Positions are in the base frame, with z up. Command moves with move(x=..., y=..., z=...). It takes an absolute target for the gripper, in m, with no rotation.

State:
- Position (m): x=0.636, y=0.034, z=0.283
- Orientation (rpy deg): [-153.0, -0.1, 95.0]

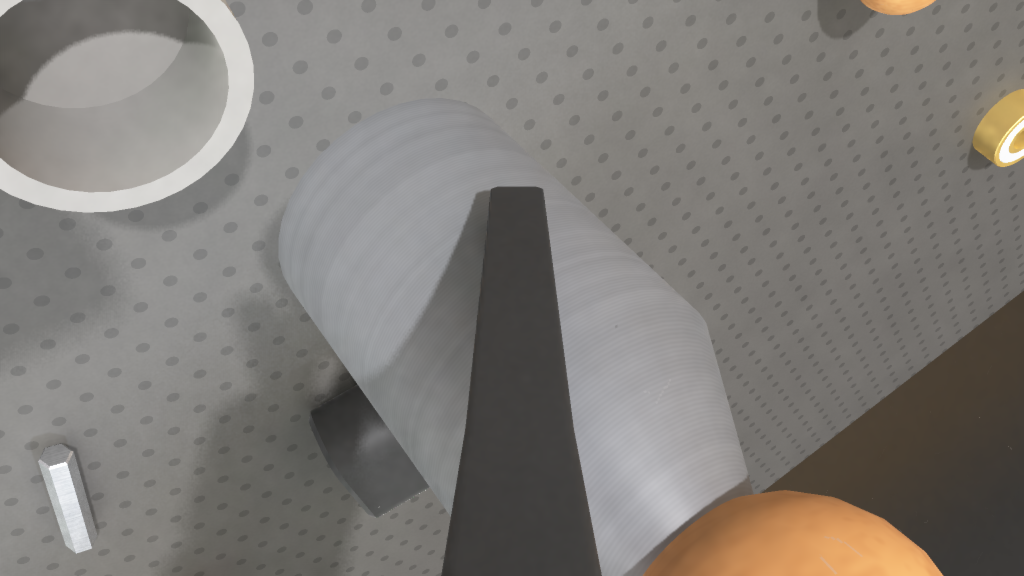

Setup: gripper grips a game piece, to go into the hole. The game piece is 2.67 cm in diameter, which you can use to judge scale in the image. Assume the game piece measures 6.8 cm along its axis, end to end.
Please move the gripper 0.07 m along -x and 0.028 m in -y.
move(x=0.566, y=0.006, z=0.283)
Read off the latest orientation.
[-153.0, -0.1, 95.0]
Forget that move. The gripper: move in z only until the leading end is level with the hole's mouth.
move(x=0.636, y=0.034, z=0.254)
